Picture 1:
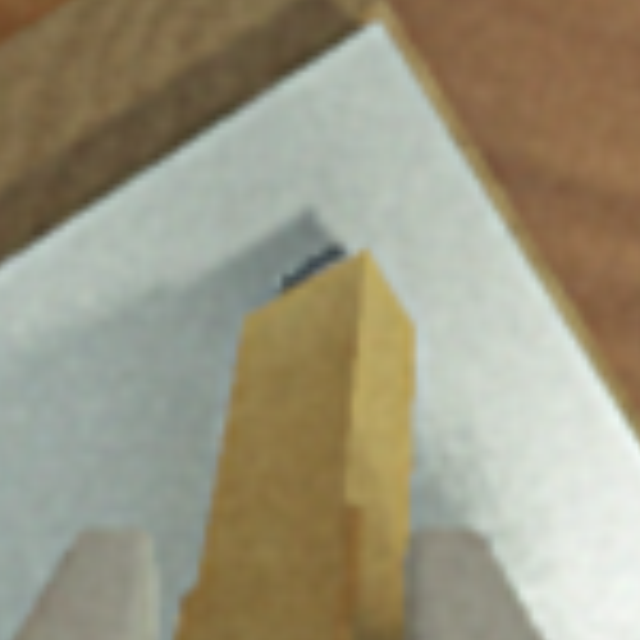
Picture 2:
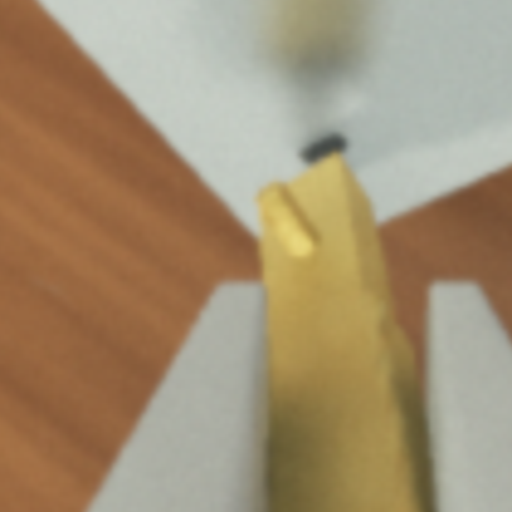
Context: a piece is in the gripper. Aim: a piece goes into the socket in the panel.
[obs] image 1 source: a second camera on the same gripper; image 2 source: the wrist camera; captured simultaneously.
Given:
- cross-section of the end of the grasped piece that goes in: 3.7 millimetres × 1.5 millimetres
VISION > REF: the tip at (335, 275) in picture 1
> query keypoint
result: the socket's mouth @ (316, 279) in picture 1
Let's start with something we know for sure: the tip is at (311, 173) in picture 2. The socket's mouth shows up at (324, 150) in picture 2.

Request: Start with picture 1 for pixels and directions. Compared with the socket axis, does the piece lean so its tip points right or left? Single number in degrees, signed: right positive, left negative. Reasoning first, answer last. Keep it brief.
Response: Tip at (335, 275)
30 mm back along its center line: (304, 559)
If it were straight, that would be at (339, 276)
The difference has a component of 36.9 px left
At about 22.38 px/mm, that's 36.9 / 22.38 = 1.6 mm
Its tail end leans asin(1.6 / 30) = 3° that way, so its tip points right
Answer: 3
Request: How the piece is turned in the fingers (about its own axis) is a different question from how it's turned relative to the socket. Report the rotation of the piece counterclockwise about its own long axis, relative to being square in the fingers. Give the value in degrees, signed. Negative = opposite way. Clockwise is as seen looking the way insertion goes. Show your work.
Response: Across its tip, its midline runs from (306, 292) to (364, 258)
Square in the fingers, that would run from (301, 274) to (370, 276)
So it's rolled about 32° counterclockwise
Answer: 32
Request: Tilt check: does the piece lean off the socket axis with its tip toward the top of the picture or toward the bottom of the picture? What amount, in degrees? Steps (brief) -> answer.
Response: Tip at (335, 275)
30 mm back along its center line: (304, 559)
If it were straight, that would be at (339, 276)
The difference has a component of 285.2 px toward the bottom of the picture
At about 24.3 px/mm, that's 285.2 / 24.3 = 11.7 mm
Its tail end leans asin(11.7 / 30) = 23° that way, so its tip points toward the top of the picture
Answer: Up, 23 degrees
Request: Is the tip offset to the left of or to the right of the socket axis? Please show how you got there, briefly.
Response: Tip at (335, 275), socket at (316, 279)
Gap along the axis ≈ 2.6 mm
Pushed straight in, it lands at (335, 275)
Its miss has a component of 19.0 px right
Scale that way ≈ 18.08 px/mm
Offset = 19.0 / 18.08 = 1.1 mm
Answer: Right
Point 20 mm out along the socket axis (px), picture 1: (316, 280)
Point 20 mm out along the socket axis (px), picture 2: (324, 333)
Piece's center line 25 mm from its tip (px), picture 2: (328, 302)
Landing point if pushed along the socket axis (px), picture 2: (311, 152)
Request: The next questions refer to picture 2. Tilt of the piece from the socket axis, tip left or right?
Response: Left
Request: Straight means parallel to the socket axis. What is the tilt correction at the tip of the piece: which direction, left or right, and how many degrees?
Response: Right, 3°
